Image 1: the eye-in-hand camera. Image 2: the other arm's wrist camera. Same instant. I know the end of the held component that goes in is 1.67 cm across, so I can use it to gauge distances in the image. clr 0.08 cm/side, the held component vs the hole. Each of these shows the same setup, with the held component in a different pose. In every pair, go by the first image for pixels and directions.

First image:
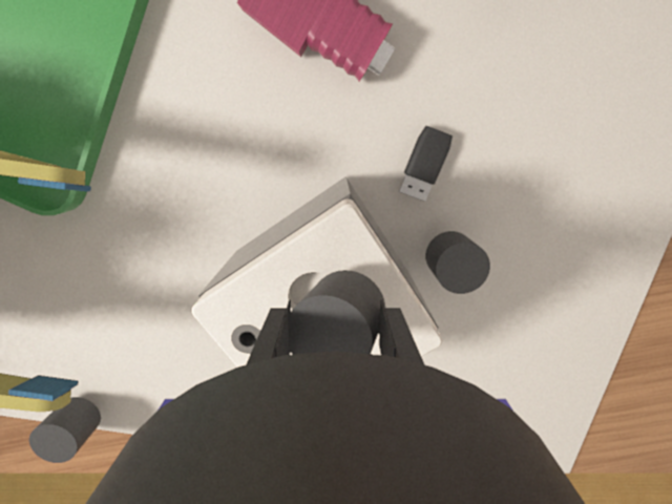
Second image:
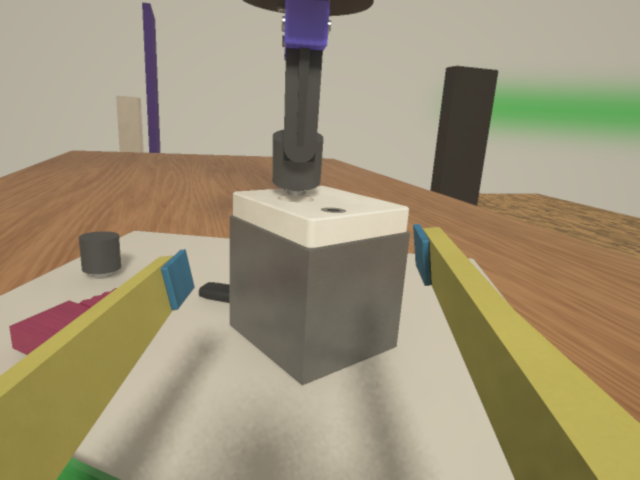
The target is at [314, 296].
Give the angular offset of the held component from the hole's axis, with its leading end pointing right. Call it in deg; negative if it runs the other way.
16
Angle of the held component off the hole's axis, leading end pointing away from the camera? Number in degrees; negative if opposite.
1
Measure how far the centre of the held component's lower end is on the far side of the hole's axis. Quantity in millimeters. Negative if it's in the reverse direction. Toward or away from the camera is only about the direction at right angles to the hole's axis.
0

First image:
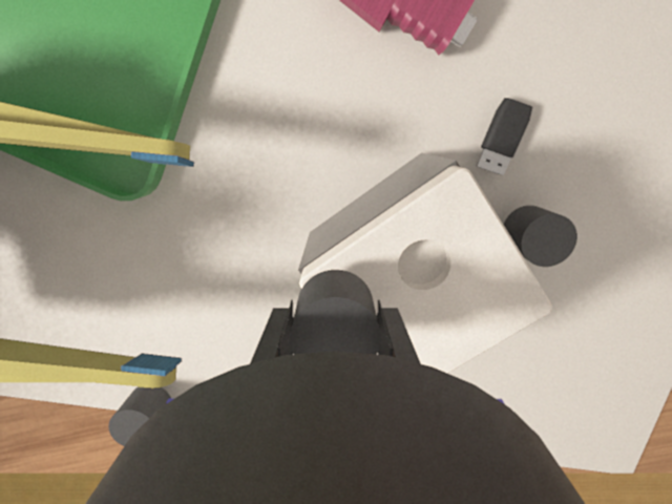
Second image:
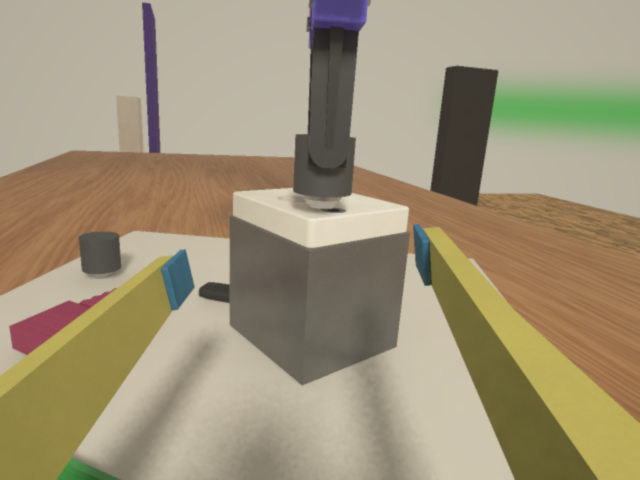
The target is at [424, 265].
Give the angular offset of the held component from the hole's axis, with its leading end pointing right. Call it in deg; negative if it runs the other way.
-1
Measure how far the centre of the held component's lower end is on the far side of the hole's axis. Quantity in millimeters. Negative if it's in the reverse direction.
2
